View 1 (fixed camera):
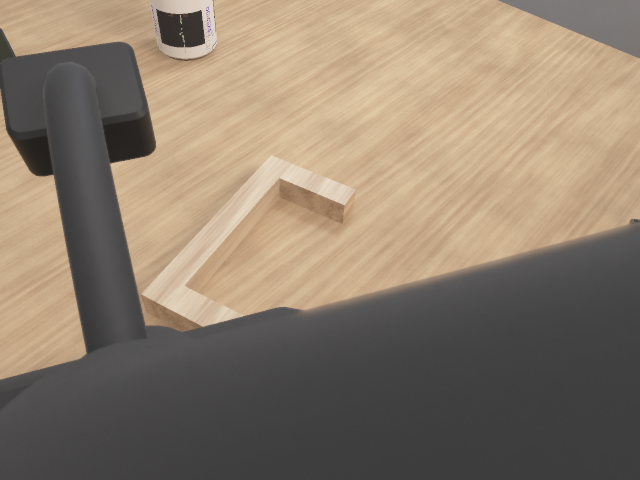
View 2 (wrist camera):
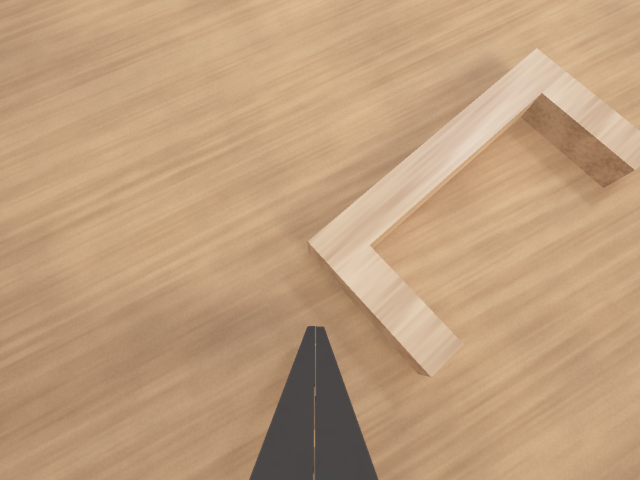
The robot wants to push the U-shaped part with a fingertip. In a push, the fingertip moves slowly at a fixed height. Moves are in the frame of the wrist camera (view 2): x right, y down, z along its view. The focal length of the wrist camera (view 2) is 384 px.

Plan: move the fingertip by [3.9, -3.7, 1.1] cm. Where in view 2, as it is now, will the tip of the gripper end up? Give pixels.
[409, 237]

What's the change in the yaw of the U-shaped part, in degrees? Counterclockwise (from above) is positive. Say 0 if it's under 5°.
0

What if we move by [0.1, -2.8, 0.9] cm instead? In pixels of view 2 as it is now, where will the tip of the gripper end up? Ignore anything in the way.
[317, 257]

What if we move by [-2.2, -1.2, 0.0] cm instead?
[260, 300]
